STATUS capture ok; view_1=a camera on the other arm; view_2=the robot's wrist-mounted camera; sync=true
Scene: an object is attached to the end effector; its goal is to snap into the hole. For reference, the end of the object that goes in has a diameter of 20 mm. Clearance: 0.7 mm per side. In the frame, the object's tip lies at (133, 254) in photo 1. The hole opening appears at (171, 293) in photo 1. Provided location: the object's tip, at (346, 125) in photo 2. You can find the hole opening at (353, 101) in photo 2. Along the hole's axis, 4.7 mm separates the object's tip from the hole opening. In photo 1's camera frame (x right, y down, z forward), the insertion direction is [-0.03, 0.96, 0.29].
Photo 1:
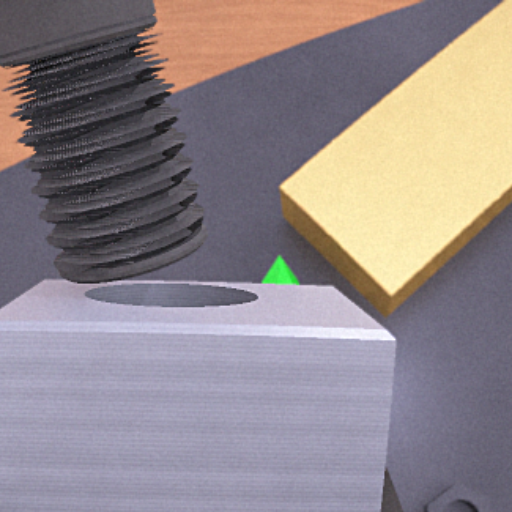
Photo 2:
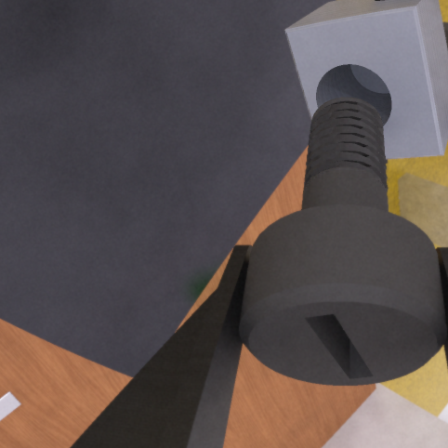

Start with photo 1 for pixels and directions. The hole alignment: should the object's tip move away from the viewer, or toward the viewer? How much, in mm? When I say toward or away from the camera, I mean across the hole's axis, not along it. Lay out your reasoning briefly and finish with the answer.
Photo 1: tip at (133, 254), hole at (171, 293)
Photo 2: tip at (346, 125), hole at (353, 101)
Let g be the gap along the axis, d the offset away from photo 1's camera, and s the offset to the right in photo 1
s ≈ -4.8 mm
In photo 1 it looks 4.9 mm out along the axis: 0.99 g + 0.13 d = 4.9
In photo 2 it looks 2.4 mm across the axis (right is positive): -0.65 d - 0.76 s = 2.4
Solving: g = 4.7 mm, d = 1.9 mm
Answer: toward, 1.9 mm

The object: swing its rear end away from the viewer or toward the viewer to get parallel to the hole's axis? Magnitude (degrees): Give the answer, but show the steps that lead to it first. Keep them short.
If it were straight, the object would be seen about 85° from end-on
It's seen about 74° from end-on
Its rear end leans 85 - 74 = 11° toward the viewer, so its tip points away from the viewer
Answer: away, 11 deg

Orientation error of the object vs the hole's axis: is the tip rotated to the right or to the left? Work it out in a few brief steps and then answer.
Tip at (133, 254)
30 mm back along its center line: (71, 19)
If it were straight, that would be at (139, 15)
The difference has a component of 65.6 px to the left
At about 8.41 px/mm, that's 65.6 / 8.41 = 7.8 mm
Its rear end leans asin(7.8 / 30) = 15° that way, so its tip points to the right
Answer: right
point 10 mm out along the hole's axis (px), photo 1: (173, 212)
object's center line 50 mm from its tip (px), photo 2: (343, 280)
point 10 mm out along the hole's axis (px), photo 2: (342, 116)
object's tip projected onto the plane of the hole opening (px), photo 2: (351, 118)
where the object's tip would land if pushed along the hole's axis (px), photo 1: (133, 291)
